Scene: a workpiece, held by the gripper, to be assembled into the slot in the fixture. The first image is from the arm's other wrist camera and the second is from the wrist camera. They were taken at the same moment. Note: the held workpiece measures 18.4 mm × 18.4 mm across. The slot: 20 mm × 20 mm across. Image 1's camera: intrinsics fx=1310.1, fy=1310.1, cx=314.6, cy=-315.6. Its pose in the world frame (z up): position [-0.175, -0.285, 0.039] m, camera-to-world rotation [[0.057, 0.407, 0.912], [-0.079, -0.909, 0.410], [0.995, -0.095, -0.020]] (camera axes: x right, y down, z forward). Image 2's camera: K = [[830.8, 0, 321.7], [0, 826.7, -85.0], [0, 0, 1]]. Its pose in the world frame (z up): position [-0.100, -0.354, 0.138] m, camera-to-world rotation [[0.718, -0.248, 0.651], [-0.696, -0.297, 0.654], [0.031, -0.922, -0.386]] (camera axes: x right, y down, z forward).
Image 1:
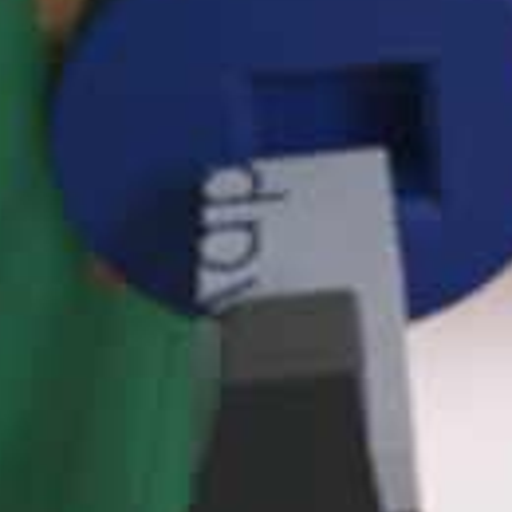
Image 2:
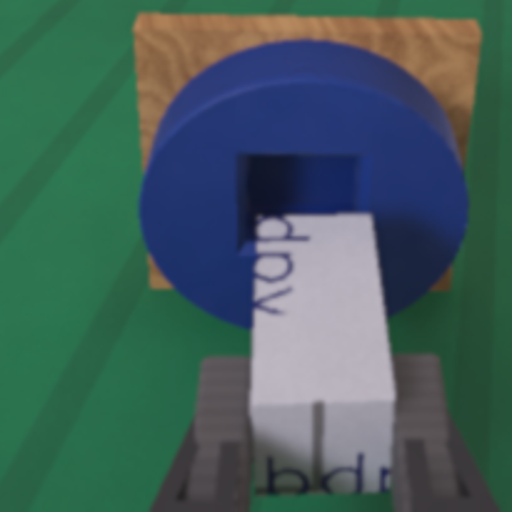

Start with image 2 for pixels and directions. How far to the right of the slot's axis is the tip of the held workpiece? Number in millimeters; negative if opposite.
2.0
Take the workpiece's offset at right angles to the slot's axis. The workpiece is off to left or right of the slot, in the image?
Right
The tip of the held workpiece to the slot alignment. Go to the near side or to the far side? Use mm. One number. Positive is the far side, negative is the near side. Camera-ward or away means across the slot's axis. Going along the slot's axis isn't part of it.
-3.8
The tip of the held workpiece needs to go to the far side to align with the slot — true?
no
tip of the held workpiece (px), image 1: (307, 222)
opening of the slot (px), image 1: (337, 149)
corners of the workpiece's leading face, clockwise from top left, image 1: (208, 166), (384, 147), (401, 276), (234, 293)
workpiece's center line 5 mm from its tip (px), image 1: (308, 260)
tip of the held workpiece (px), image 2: (314, 258)
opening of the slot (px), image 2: (302, 206)
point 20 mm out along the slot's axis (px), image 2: (302, 298)
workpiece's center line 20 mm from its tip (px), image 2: (319, 362)
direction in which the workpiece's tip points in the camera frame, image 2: [-0.04, -0.39, 0.92]
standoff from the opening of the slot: 8.2 mm
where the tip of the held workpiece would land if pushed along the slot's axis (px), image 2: (314, 222)
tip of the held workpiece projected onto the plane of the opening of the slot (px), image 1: (306, 167)
